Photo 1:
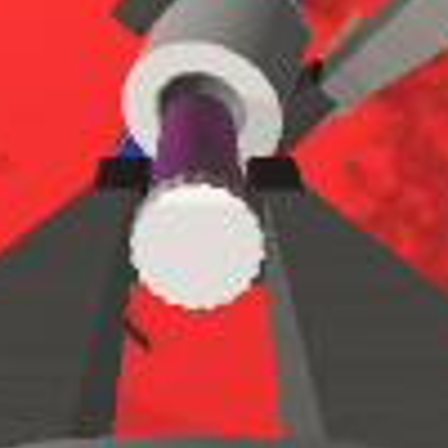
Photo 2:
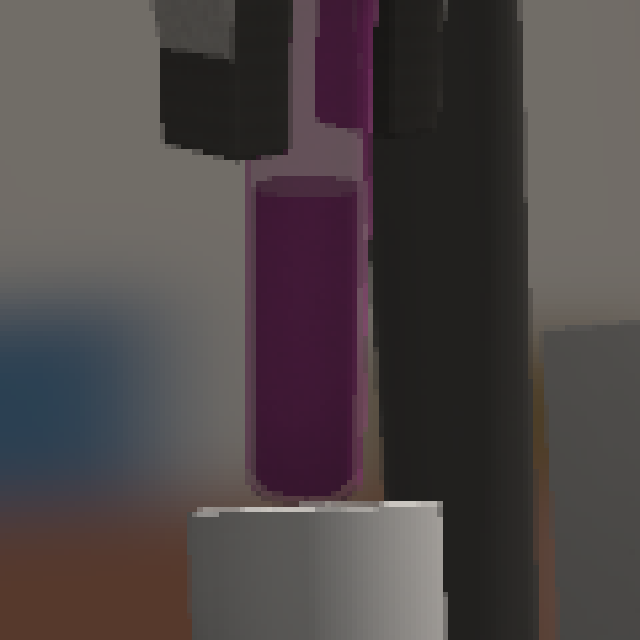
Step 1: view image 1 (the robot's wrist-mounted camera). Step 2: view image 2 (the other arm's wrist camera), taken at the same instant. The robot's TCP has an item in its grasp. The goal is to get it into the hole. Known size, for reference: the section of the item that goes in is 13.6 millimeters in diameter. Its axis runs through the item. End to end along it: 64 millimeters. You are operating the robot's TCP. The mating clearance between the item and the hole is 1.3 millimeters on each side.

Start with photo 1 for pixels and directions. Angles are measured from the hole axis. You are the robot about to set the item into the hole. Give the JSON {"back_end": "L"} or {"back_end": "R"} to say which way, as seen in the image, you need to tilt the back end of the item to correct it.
{"back_end": "L"}
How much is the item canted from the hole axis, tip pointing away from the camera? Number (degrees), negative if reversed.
+23
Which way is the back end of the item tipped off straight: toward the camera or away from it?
The back end is tipped toward the camera.
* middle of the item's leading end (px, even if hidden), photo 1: (197,129)
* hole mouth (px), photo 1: (201,113)
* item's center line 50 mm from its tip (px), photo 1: (197,215)
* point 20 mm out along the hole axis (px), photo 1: (173,178)
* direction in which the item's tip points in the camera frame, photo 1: [-0.02, -0.18, 0.98]
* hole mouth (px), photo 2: (313,507)
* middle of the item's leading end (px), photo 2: (303,484)
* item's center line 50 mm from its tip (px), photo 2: (309,51)
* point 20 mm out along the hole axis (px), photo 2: (306,334)
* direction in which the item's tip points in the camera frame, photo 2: [-0.02, 0.91, 0.42]
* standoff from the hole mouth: 2.6 mm
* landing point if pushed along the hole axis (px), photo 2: (304,507)
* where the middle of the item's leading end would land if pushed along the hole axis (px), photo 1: (201,121)
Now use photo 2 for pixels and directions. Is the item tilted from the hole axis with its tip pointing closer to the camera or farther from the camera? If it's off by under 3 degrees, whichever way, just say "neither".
farther
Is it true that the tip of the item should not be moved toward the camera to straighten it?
No
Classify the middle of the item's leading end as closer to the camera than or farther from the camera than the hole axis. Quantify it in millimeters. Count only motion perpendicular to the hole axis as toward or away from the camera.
farther, 1.3 mm
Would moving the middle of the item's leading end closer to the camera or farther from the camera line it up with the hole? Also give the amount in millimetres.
closer, 1.3 mm
